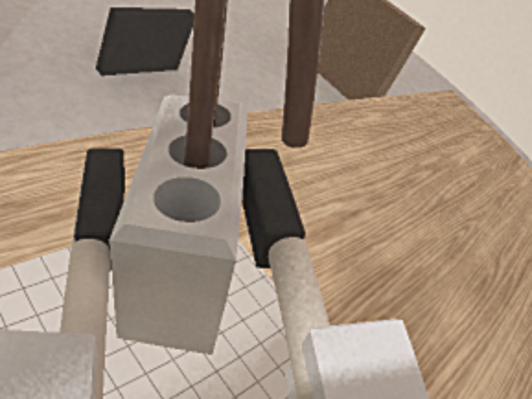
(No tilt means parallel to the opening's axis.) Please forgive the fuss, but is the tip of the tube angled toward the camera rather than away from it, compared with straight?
No
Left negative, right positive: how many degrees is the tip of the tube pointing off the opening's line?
6°
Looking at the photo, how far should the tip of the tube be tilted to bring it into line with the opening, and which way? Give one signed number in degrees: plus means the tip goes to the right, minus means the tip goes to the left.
-6°
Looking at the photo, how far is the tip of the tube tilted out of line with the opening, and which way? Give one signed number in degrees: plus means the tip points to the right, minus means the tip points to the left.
6°
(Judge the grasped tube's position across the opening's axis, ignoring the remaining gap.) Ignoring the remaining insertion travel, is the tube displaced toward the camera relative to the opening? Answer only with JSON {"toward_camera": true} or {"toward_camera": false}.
{"toward_camera": false}
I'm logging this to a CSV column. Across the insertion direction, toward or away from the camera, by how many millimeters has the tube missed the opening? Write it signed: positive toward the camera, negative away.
-12.2
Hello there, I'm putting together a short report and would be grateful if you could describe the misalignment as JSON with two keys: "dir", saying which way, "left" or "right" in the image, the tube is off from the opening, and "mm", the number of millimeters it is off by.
{"dir": "right", "mm": 18.9}
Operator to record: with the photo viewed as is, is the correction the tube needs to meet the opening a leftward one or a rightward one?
Leftward
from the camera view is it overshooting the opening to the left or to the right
to the right
